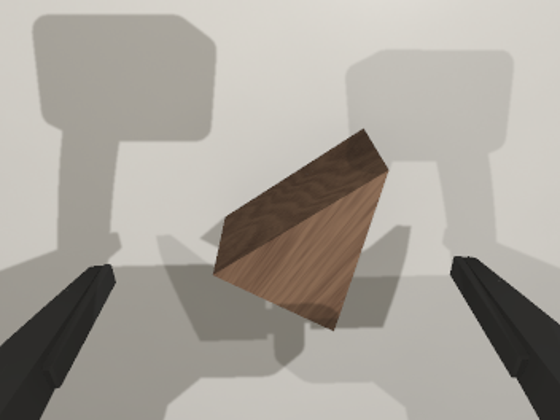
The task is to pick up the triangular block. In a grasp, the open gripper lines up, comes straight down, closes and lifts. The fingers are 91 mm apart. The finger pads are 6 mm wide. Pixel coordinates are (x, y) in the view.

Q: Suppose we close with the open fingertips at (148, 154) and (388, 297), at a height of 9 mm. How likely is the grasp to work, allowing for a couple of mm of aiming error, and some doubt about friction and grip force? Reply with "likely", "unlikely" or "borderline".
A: likely
